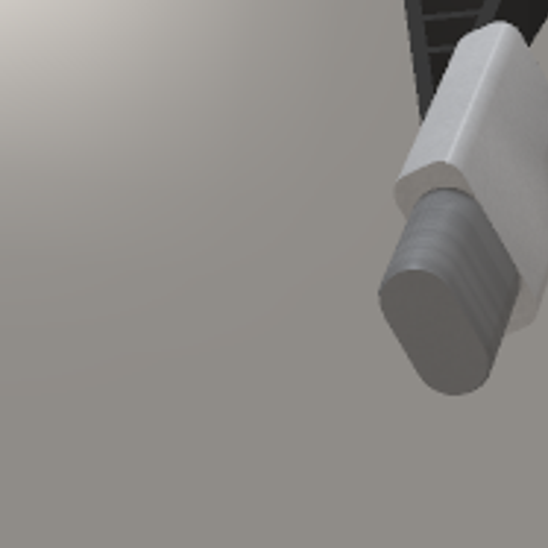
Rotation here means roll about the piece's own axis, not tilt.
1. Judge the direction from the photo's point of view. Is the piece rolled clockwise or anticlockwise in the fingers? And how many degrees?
Anticlockwise, 19.5°
